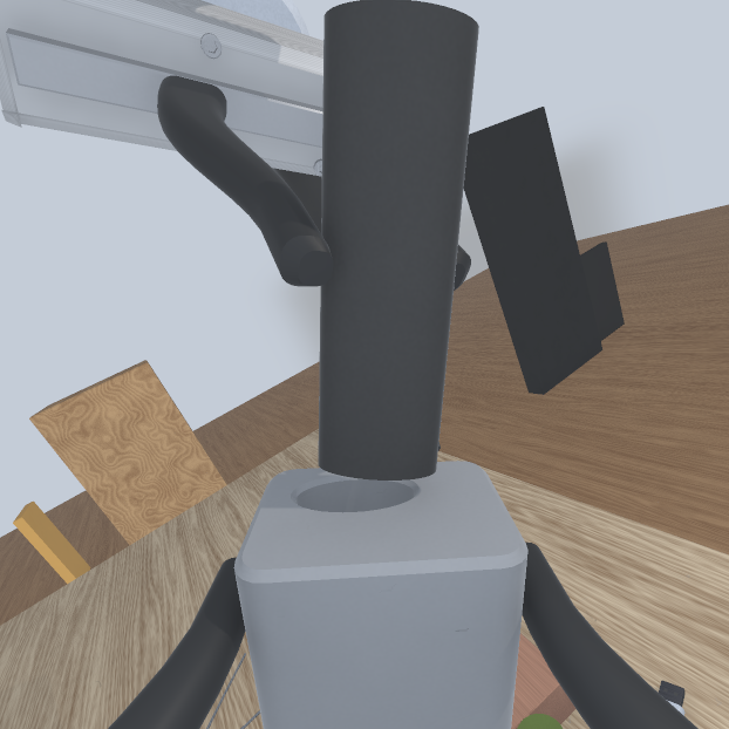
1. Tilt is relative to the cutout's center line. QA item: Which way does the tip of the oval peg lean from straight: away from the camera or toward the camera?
The tip leans 2.9° toward the camera.

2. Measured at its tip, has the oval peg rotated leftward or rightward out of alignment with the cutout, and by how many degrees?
Leftward, 5.2°

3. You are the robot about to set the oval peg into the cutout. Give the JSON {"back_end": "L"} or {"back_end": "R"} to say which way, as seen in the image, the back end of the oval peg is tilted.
{"back_end": "R"}

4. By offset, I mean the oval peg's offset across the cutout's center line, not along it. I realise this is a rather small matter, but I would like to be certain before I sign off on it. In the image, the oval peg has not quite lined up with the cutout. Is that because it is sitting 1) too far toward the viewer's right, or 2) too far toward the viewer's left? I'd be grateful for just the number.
1

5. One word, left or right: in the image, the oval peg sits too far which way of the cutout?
right

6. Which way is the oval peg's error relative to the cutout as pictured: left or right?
Right

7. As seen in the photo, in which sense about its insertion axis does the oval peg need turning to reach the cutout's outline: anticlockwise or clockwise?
anticlockwise

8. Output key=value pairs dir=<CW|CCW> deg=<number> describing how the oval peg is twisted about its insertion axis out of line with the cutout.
dir=CW deg=3.0

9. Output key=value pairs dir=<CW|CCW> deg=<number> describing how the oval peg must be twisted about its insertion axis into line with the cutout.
dir=CCW deg=3.0

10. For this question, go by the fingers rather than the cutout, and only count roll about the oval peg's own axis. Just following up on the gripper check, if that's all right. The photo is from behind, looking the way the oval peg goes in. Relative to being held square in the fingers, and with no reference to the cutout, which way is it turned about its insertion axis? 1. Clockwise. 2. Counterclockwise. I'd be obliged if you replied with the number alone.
1

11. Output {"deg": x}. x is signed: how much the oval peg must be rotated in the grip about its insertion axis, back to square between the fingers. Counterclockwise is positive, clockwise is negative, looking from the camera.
{"deg": 28.4}

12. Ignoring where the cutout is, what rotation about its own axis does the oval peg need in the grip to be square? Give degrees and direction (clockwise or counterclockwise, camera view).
28.4° counterclockwise
